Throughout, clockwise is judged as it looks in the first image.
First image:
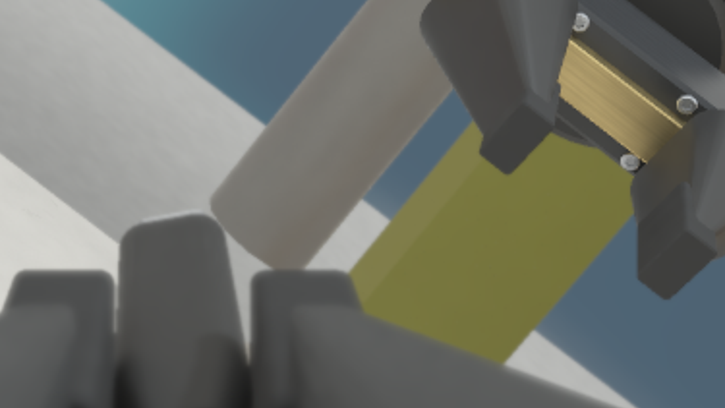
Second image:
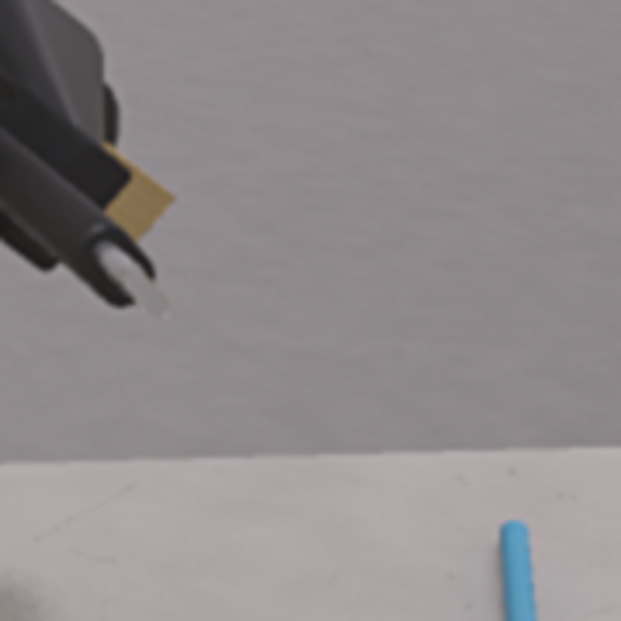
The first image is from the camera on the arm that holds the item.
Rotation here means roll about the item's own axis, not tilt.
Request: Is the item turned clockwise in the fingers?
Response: No
